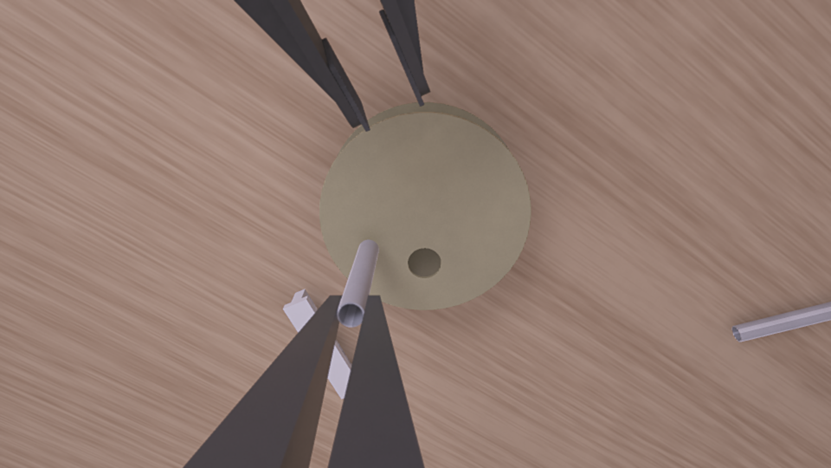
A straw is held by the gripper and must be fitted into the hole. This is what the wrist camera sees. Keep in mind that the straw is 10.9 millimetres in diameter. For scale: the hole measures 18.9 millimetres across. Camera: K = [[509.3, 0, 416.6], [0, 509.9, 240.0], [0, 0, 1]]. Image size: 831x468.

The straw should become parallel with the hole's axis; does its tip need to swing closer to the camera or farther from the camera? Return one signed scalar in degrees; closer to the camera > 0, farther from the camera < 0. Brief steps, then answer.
If it were straight, the straw would be seen about 26° from end-on
It's seen about 20° from end-on
Its rear end leans 26 - 20 = 6° closer to the camera, so its tip points farther from the camera
So: 6

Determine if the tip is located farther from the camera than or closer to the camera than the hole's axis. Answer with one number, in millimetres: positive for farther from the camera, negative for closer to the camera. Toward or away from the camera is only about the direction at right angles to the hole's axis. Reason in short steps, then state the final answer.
Tip at [368, 249], hole at [424, 263]
Gap along the axis ≈ 6.9 mm
Pushed straight in, it lands at [369, 244]
Its miss has a component of 14.8 px closer to the camera
Scale that way ≈ 1.62 px/mm
Offset = 14.8 / 1.62 = 9.1 mm
So: -9.1
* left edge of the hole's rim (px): [407, 261]
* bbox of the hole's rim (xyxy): [407, 248, 441, 278]
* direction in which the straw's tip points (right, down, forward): [0.00, -0.31, 0.95]
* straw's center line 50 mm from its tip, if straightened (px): [359, 296]
